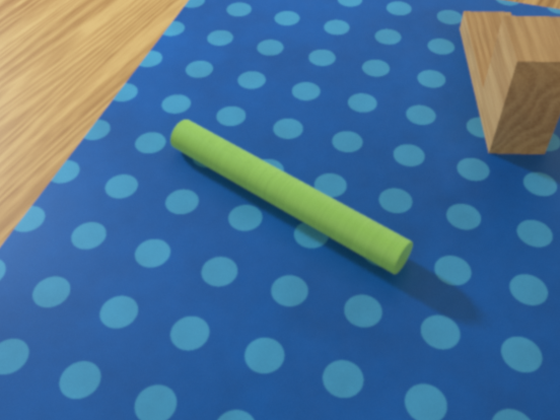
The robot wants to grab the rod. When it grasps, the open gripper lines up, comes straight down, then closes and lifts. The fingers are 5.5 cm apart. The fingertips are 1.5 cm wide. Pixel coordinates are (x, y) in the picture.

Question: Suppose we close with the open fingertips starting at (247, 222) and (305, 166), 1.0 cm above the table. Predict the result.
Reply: It's held firmly, and lifts cleanly.
